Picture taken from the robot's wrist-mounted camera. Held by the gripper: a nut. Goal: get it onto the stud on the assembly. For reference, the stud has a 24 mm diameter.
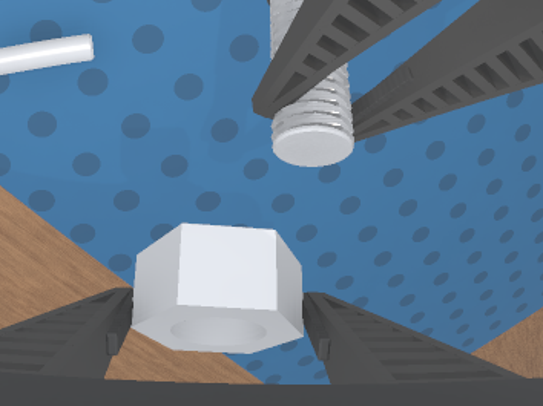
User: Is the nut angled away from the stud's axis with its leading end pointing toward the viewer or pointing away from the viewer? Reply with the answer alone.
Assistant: Away
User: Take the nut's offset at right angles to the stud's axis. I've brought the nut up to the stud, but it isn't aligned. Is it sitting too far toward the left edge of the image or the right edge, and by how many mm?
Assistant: The left edge, 25.4 mm
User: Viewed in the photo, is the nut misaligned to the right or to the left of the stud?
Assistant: Left
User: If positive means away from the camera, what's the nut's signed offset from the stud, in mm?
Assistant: +1.4 mm
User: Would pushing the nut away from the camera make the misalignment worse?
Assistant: Yes
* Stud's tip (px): (313, 150)
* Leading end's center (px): (220, 259)
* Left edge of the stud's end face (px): (274, 149)
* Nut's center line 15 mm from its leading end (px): (219, 312)
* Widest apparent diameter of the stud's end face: 76 px
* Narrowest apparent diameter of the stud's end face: 35 px
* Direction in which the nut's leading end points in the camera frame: [0.02, -0.92, 0.40]
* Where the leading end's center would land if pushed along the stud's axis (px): (223, 152)
